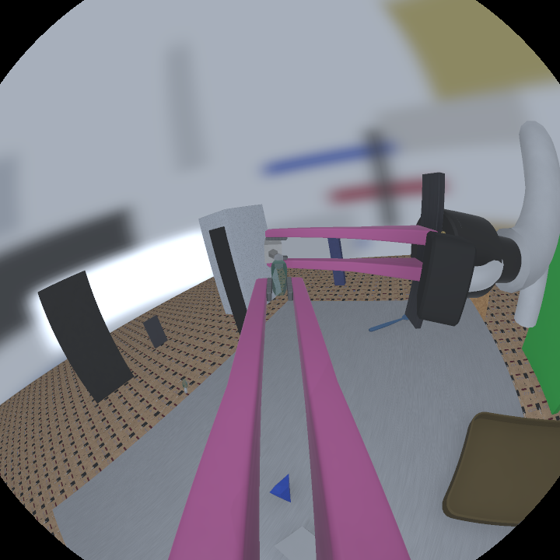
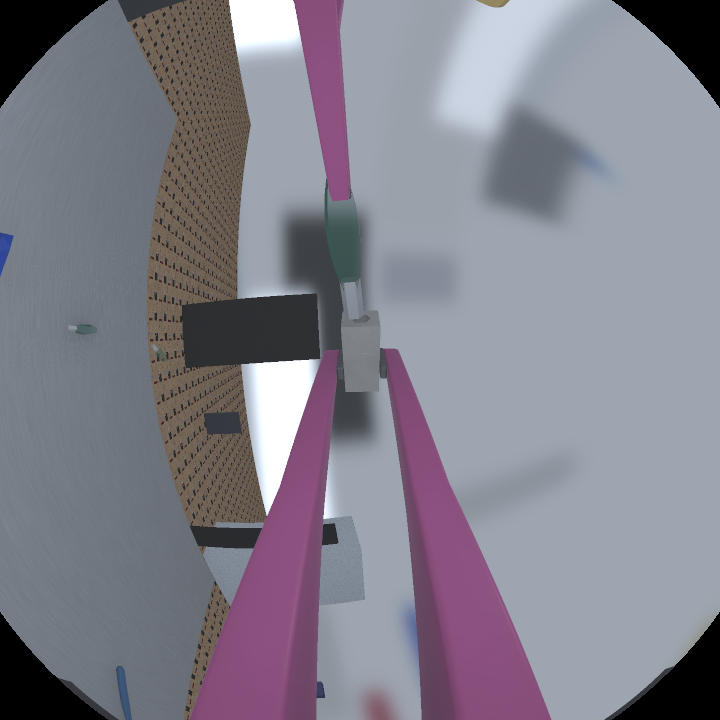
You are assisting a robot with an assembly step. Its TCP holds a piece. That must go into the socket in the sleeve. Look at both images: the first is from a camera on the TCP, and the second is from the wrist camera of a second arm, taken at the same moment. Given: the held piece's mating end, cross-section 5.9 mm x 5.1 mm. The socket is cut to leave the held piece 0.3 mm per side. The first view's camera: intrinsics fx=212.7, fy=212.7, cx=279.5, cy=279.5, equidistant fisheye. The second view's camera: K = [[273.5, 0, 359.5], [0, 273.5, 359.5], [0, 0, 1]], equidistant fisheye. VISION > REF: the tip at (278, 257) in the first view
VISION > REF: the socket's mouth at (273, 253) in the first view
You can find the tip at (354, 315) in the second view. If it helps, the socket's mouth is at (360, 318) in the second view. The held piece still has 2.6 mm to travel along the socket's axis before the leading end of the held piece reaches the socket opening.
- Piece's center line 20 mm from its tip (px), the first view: (279, 270)
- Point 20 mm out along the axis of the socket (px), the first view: (273, 263)
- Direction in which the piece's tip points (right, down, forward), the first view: [-0.02, -0.44, 0.90]
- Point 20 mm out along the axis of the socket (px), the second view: (358, 256)
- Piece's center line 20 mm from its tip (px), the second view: (346, 250)
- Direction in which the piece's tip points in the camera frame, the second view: [0.10, 0.82, 0.56]
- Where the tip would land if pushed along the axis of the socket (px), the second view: (354, 323)
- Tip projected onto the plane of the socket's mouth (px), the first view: (278, 256)
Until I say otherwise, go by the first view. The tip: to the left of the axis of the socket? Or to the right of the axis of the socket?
Right
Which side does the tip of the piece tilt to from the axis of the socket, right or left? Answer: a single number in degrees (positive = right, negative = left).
1
